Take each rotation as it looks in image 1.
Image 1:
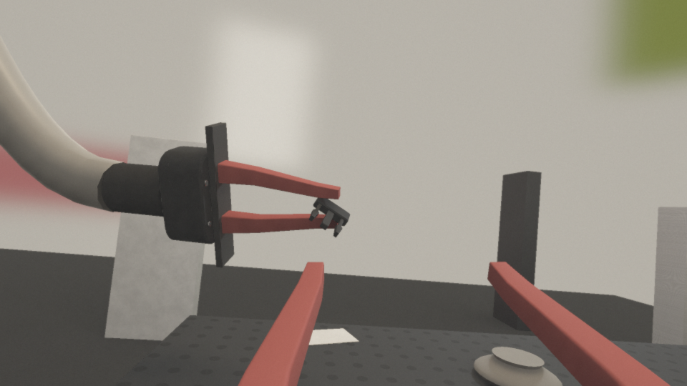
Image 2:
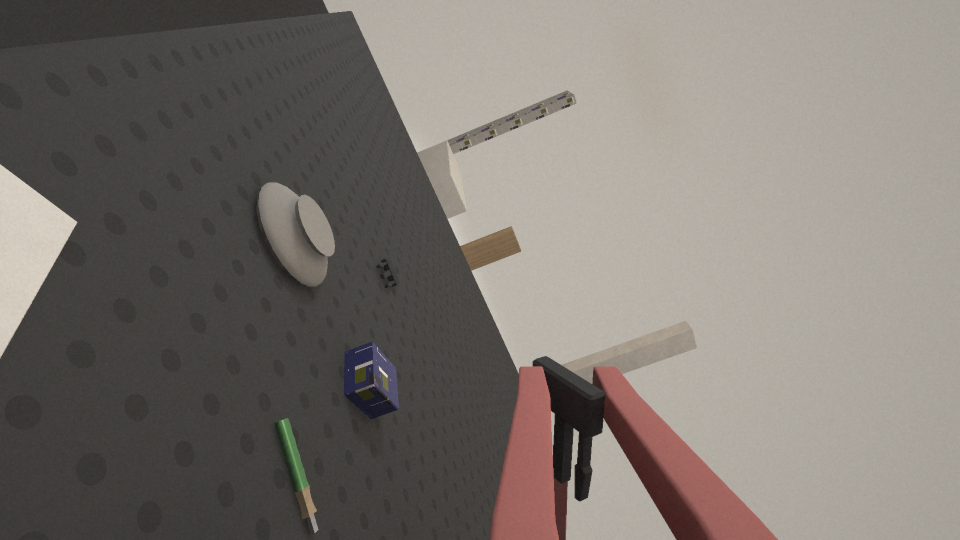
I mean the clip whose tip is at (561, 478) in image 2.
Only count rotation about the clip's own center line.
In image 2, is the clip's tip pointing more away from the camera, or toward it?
away
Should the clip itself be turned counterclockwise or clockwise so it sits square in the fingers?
counterclockwise
